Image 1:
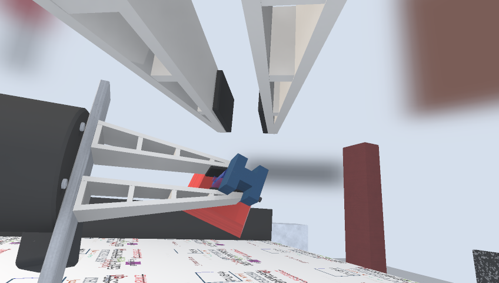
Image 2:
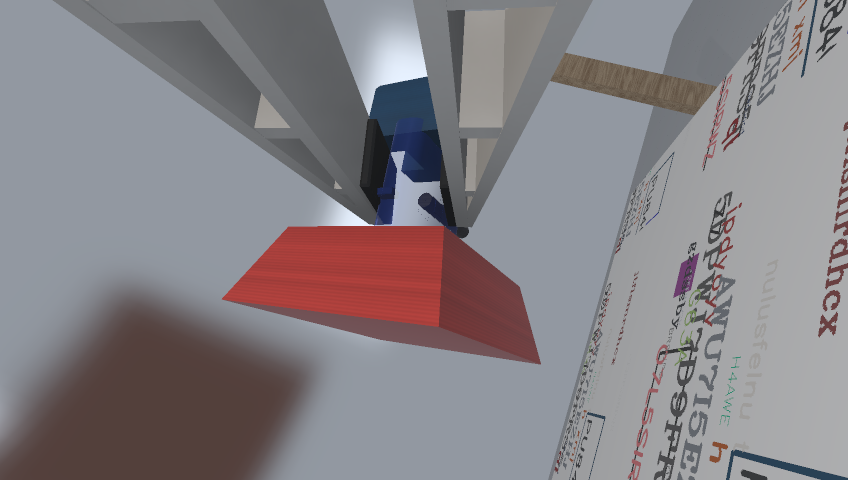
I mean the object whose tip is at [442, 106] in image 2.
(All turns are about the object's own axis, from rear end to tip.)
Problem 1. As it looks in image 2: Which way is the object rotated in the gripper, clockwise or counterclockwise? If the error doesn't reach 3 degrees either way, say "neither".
counterclockwise
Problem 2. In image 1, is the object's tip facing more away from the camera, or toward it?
toward
